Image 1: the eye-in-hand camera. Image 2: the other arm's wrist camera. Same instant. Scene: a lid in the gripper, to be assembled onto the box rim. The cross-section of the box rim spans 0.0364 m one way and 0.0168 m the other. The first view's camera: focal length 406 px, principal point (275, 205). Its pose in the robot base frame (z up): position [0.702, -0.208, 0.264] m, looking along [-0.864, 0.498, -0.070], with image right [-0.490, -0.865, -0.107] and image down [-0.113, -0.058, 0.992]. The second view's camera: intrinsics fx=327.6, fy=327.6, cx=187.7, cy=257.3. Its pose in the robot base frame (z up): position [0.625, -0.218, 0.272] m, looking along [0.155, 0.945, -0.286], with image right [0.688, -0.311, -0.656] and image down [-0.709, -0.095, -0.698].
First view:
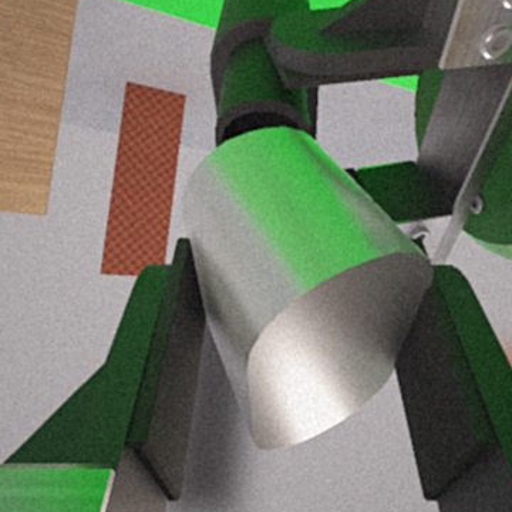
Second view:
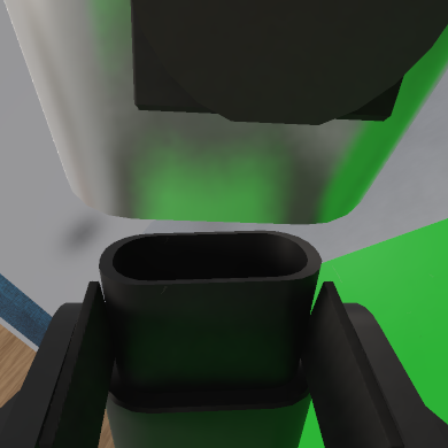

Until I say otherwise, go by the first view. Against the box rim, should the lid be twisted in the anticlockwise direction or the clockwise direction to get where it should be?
anticlockwise

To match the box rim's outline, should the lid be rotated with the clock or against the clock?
against

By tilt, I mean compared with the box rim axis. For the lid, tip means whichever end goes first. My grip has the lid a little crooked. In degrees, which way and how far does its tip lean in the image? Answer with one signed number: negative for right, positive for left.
25°

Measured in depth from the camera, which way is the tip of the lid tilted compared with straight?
Away from the camera

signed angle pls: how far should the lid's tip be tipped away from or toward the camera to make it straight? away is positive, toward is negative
-4°
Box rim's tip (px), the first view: (265, 183)
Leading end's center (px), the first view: (258, 240)
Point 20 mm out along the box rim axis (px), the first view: (263, 268)
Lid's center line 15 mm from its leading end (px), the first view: (300, 311)
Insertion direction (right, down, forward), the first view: [0.00, -0.71, 0.70]
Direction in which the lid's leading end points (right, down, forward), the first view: [-0.42, -0.62, 0.66]
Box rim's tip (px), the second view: (209, 254)
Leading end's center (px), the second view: (215, 163)
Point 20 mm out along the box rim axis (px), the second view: (212, 126)
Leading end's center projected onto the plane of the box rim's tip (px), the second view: (213, 251)
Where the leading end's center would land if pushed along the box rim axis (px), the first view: (260, 180)
